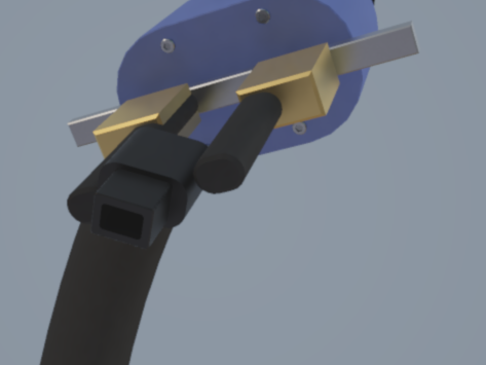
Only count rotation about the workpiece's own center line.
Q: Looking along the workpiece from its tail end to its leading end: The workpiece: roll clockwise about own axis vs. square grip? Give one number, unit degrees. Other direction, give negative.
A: -30
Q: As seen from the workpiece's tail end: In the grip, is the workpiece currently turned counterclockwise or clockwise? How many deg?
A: Counterclockwise, 30°
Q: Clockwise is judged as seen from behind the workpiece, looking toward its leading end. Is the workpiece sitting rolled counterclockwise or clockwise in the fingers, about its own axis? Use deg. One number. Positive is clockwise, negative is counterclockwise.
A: -30
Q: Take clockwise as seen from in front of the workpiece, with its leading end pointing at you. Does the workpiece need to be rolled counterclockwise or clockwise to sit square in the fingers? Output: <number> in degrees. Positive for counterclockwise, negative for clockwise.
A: 30
